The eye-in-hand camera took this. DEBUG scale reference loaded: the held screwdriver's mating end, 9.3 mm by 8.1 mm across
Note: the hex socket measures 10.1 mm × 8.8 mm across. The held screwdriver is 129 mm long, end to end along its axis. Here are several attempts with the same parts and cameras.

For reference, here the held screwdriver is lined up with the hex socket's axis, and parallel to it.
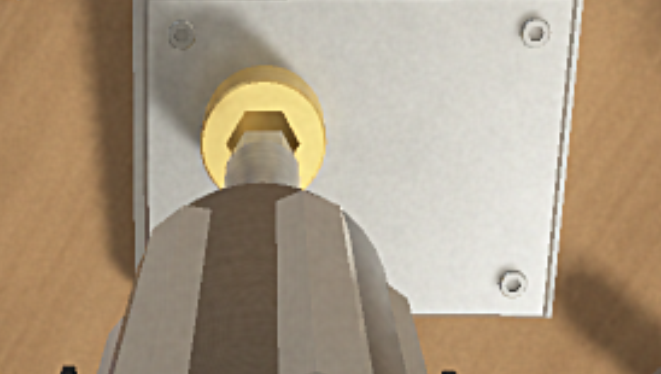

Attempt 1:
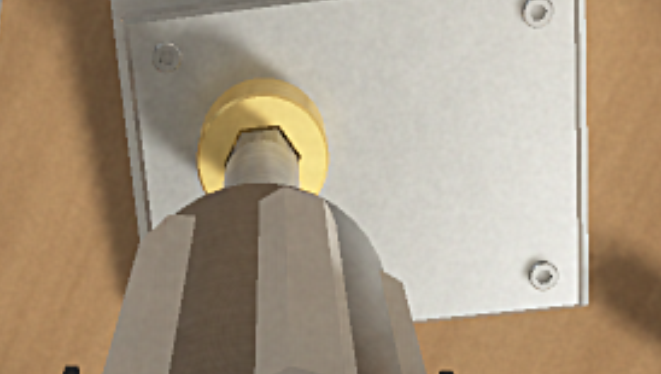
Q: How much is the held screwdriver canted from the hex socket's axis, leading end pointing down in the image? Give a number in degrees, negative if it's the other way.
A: 0.0
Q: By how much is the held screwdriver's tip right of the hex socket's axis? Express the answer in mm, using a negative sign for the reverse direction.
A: 0
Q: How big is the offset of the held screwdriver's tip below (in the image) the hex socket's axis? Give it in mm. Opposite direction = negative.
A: 0
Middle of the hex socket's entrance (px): (262, 161)
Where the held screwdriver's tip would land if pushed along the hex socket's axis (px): (262, 161)

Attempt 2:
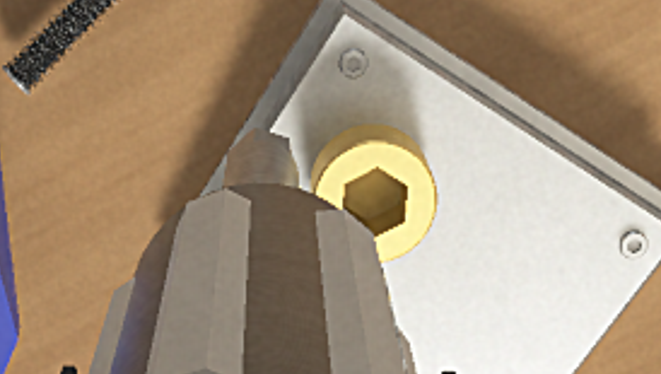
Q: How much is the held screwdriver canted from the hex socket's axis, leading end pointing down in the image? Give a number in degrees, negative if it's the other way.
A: 0.0
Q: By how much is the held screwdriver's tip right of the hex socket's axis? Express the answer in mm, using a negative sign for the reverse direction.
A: -16
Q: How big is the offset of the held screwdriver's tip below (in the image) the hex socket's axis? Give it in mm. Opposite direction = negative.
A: -8
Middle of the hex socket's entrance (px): (374, 203)
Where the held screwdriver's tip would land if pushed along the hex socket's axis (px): (262, 142)

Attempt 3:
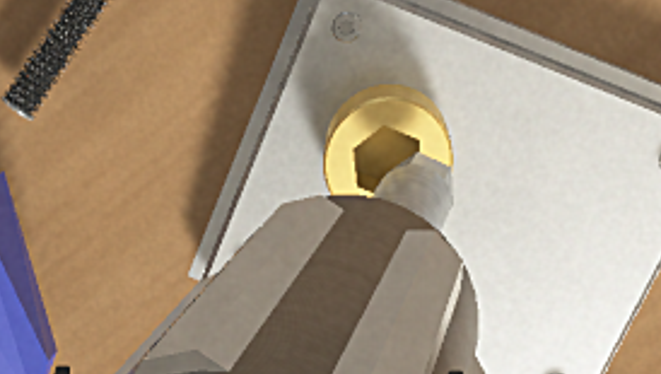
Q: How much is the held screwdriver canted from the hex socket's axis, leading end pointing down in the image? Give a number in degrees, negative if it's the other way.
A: 0.4
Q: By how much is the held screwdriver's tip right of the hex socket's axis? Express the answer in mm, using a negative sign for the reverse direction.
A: 4
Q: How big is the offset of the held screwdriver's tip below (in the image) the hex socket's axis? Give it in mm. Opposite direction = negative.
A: 1
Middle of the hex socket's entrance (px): (387, 163)
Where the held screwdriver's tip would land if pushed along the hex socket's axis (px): (418, 173)

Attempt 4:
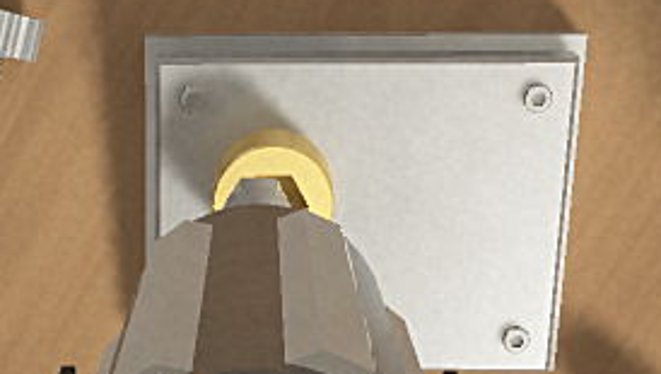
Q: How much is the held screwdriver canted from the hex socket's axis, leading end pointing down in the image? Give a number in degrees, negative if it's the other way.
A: 2.9
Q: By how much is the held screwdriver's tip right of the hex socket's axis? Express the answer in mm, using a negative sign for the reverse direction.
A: -2
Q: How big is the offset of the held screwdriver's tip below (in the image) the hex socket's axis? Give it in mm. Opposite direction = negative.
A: -3
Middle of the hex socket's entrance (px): (272, 206)
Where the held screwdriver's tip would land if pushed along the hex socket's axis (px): (257, 185)

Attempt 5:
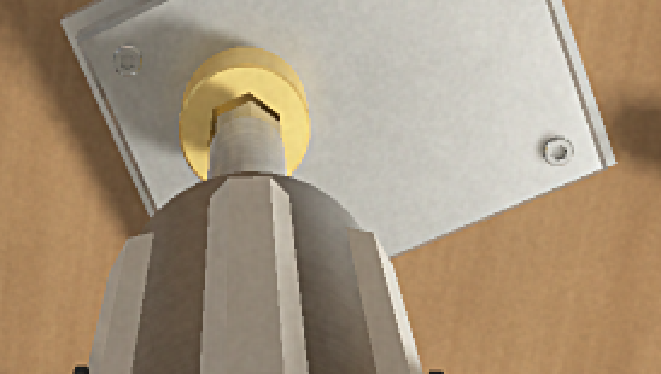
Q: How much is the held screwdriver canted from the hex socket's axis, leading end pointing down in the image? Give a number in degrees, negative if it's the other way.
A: 0.2
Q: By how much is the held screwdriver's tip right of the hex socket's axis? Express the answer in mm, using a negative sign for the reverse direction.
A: 0
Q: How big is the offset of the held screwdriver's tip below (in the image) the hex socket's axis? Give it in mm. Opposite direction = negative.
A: 0
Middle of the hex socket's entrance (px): (244, 131)
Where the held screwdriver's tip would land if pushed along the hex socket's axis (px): (246, 131)

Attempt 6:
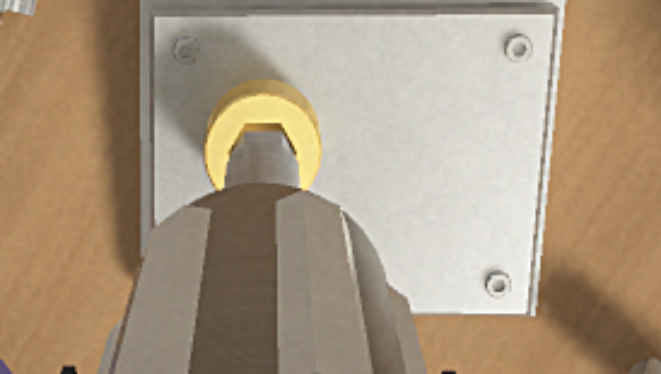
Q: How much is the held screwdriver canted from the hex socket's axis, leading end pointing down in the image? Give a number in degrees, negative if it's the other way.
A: 0.0
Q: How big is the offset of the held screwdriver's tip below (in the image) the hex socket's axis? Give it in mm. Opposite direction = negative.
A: -4
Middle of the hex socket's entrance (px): (262, 153)
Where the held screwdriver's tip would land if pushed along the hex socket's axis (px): (263, 124)

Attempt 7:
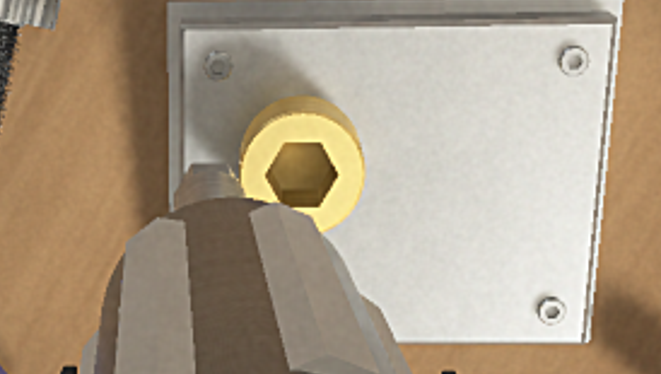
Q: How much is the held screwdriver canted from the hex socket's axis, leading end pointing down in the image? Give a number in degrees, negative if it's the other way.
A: 2.3
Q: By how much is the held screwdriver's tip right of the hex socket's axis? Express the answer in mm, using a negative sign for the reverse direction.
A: -12
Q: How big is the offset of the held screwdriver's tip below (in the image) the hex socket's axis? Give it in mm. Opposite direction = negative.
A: 0
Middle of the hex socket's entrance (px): (301, 175)
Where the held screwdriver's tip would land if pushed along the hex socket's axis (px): (211, 176)
